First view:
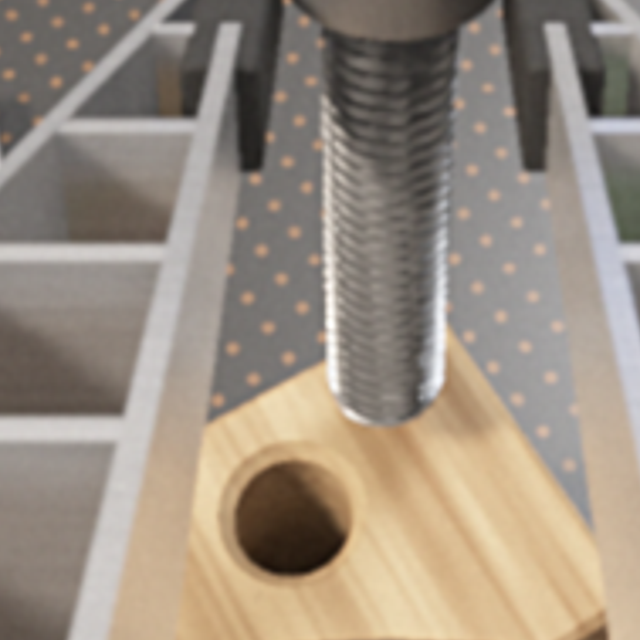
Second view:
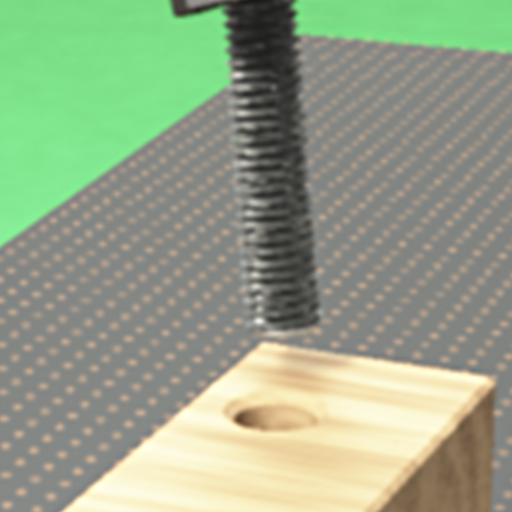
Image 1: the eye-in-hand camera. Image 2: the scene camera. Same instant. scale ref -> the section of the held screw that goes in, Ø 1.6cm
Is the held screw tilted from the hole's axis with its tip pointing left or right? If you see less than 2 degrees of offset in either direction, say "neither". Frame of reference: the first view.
neither
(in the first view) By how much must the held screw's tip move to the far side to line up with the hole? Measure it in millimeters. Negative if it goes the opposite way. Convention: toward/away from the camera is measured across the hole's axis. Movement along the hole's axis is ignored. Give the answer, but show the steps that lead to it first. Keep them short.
The first view: tip at (384,382), hole at (292,511)
The second view: tip at (285,328), hole at (275,411)
Let g be the gap along the axis, d the offset away from the first view's camera, and s the offset to the right in the first view
s ≈ 14.0 mm
In the first view it looks 15.0 mm out along the axis: 0.38 g + 0.92 d - 0.08 s = 15.0
In the second view it looks 16.9 mm out along the axis: 0.92 g + 0.3 d + 0.25 s = 16.9
Solving: g = 10.2 mm, d = 13.3 mm
Answer: -13.3
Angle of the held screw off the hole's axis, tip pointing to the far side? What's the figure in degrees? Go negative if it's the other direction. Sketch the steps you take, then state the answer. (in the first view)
Tip at (384,382)
50 mm back along its center line: (389,131)
If it were straight, that would be at (383,182)
The difference has a component of 52.7 px to the far side
At about 7.03 px/mm, that's 52.7 / 7.03 = 7.5 mm
Its top leans asin(7.5 / 50) = 9° that way, so its tip points to the near side
Answer: -9
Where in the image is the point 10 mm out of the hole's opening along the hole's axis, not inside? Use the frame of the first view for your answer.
(288,481)
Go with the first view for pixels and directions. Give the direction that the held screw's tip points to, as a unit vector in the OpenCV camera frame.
[-0.01, 0.77, 0.64]
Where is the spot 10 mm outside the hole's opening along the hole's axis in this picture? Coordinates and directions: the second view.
(275,364)
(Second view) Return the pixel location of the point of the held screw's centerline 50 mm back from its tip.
(265,86)
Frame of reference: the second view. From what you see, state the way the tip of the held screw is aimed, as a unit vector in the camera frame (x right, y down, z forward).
[0.09, 0.97, 0.24]
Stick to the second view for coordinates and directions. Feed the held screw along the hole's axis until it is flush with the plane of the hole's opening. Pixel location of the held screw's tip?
(285,375)
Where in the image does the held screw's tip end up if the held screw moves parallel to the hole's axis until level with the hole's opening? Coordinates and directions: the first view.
(385,415)
